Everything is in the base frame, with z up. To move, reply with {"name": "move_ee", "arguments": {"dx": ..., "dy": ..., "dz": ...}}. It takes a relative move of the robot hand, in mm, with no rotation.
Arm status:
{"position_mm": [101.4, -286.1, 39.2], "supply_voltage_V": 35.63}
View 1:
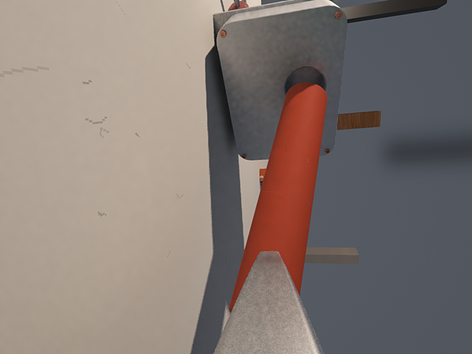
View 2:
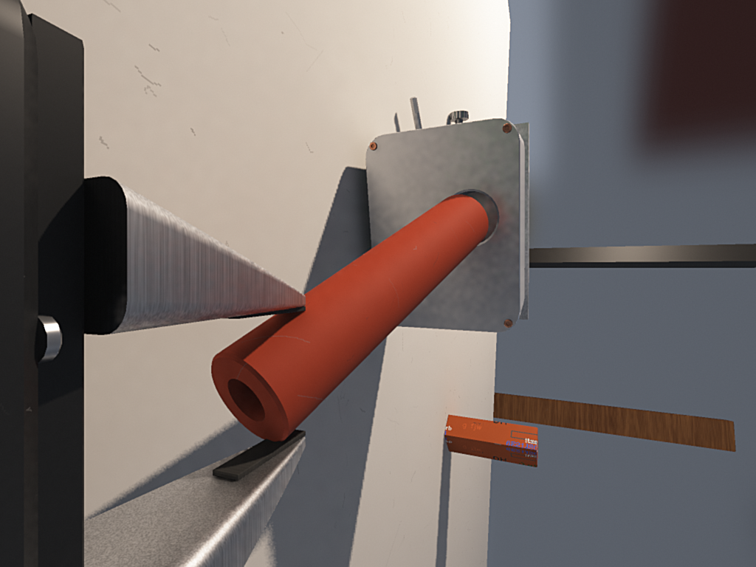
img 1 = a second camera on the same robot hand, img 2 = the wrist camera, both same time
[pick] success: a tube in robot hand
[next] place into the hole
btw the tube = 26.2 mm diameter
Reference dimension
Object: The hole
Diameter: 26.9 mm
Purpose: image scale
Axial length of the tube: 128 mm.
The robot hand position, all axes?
[101.4, -286.1, 39.2]
